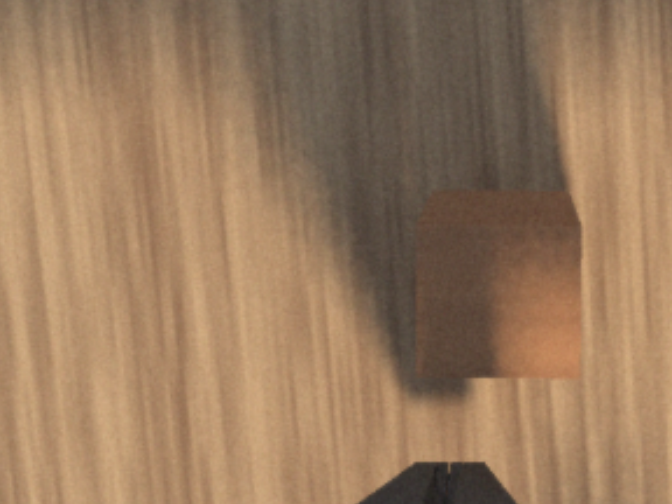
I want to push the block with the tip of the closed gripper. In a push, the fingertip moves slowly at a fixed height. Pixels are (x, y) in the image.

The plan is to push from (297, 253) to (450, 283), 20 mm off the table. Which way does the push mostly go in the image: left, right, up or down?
right

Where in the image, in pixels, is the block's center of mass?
(499, 276)

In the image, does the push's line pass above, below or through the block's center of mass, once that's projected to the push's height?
Through it

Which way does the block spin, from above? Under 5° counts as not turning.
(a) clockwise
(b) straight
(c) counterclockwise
b
